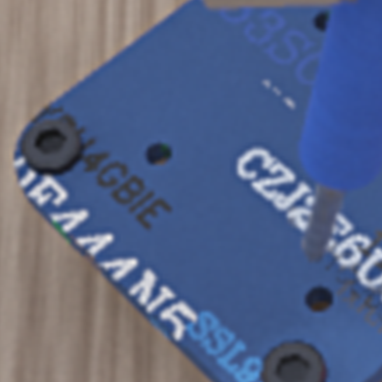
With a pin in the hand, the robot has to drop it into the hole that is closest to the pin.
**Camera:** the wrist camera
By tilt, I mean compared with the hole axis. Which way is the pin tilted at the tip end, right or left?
Left

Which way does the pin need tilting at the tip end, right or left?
Right

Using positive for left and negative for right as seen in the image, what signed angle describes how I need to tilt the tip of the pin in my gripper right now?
-10°

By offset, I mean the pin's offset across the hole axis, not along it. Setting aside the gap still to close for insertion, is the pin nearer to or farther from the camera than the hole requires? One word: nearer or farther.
farther

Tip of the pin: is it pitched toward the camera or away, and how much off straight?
Away, 6°
